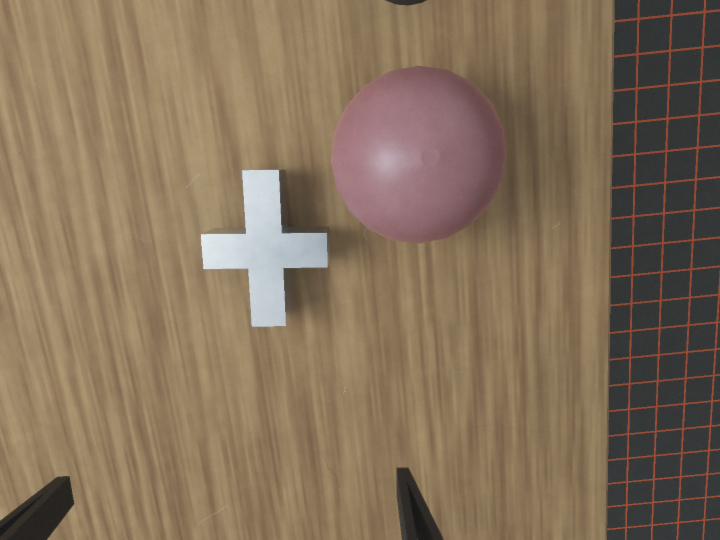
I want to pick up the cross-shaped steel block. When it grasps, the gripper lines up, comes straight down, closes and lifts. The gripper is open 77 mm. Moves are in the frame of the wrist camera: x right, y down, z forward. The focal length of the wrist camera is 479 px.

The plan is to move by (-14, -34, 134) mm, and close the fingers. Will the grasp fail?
No.
